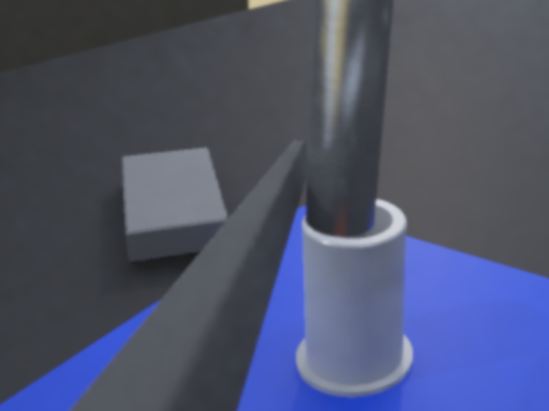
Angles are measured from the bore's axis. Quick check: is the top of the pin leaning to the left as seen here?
No.
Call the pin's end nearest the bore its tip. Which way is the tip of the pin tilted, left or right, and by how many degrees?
Left, 4 degrees
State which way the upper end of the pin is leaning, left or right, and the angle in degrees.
Right, 4 degrees
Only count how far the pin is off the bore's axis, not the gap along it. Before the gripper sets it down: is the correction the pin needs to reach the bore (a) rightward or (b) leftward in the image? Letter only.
a
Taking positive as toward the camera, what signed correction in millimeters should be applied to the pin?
-21.1 mm
